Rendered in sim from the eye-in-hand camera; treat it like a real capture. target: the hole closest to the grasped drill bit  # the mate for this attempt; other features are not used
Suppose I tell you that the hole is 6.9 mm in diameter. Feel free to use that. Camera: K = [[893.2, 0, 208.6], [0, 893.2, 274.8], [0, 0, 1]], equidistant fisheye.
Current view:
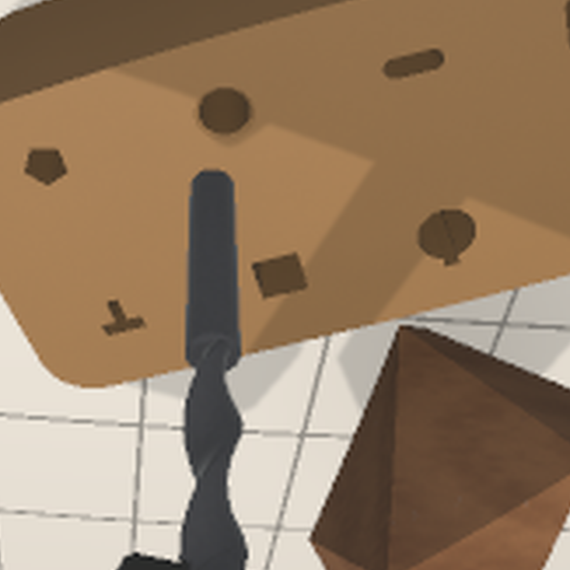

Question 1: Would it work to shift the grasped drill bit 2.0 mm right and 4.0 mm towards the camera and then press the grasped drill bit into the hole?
Yes. It's already straight, so go ahead.
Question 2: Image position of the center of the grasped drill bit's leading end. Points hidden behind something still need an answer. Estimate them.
[212, 185]
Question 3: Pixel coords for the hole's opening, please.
[224, 114]
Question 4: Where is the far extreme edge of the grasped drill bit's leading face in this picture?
[212, 200]
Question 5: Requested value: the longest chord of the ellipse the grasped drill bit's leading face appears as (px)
35 px
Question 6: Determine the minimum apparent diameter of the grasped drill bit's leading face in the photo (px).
30 px
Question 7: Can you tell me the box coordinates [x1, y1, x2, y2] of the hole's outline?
[198, 91, 250, 136]
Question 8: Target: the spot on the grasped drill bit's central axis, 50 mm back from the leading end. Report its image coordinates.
[213, 518]
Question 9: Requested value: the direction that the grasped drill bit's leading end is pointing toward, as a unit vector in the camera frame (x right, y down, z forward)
[0.00, -0.62, 0.79]
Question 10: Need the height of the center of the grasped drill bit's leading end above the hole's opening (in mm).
11.1 mm
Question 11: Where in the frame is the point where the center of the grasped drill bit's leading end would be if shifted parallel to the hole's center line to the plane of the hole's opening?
[211, 140]
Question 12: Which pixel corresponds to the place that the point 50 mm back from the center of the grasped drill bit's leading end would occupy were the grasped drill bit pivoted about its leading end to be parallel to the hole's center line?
[220, 519]
